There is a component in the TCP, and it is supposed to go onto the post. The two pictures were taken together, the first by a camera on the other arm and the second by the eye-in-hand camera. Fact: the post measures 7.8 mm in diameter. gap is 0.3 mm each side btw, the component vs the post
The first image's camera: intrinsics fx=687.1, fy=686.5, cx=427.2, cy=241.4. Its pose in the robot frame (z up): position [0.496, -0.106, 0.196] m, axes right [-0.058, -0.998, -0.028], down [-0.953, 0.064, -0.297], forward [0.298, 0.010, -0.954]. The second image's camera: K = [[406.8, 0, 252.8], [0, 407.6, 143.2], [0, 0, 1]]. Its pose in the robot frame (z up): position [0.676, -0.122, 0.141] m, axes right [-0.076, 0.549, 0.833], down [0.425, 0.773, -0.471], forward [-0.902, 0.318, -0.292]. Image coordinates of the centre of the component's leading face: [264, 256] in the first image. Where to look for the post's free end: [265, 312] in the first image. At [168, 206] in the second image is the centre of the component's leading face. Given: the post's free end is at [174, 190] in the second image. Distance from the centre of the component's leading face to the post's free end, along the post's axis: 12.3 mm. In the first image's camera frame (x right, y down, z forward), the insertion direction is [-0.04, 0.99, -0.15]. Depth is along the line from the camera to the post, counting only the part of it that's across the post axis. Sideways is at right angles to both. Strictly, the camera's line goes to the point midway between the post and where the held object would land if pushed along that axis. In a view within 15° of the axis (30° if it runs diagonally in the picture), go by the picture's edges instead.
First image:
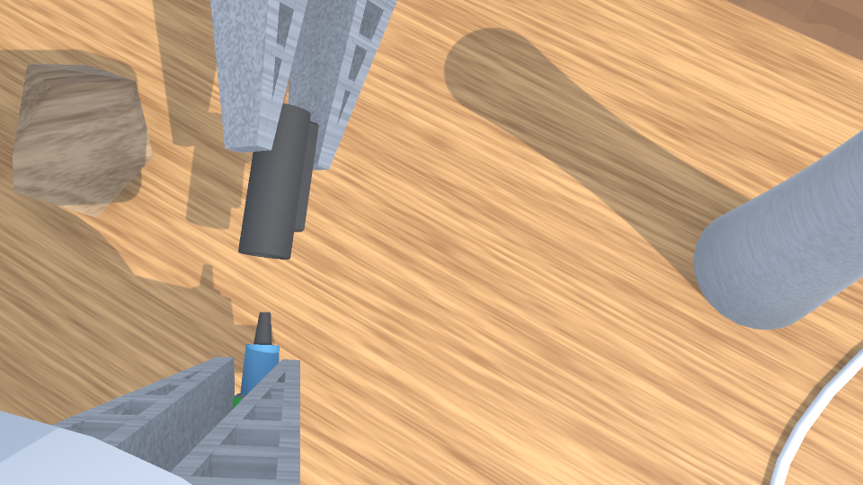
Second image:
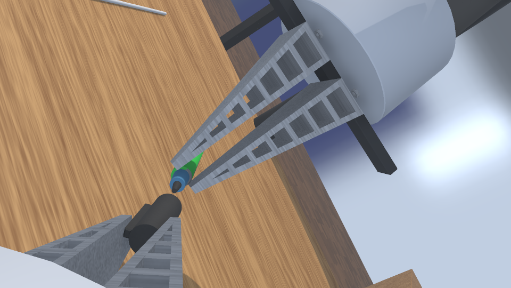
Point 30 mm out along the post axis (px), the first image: [275, 176]
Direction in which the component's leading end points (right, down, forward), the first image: [-0.12, 0.99, -0.11]
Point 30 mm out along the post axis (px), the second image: [158, 222]
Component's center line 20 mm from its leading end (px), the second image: [155, 225]
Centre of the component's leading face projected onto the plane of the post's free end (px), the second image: [174, 194]
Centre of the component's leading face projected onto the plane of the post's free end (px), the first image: [260, 312]
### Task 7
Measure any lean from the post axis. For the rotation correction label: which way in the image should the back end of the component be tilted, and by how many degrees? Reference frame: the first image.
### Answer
Left, 4°
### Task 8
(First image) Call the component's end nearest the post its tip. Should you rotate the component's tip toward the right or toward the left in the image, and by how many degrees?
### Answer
Toward the right, 4°
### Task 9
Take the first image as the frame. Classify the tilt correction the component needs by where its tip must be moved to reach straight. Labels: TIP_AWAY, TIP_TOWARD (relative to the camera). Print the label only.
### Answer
TIP_TOWARD
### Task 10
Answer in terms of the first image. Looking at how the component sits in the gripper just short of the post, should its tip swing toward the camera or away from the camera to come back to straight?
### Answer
Its tip should swing 4° toward the camera.
